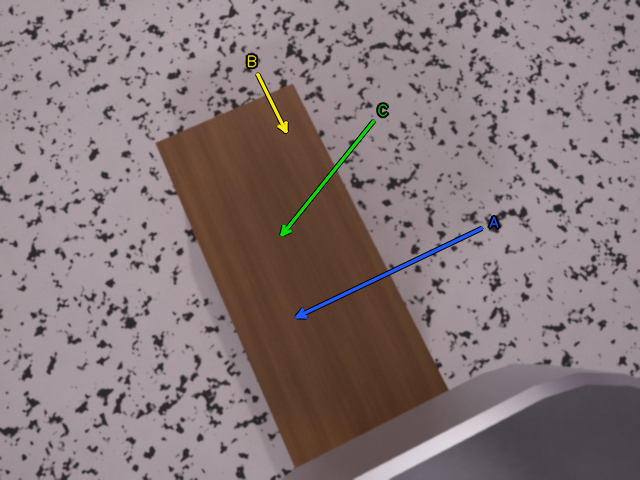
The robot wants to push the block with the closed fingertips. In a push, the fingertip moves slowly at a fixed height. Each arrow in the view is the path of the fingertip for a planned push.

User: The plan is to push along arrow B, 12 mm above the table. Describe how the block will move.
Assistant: It slides along with almost no turn.

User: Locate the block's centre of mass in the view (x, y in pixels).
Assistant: (298, 270)
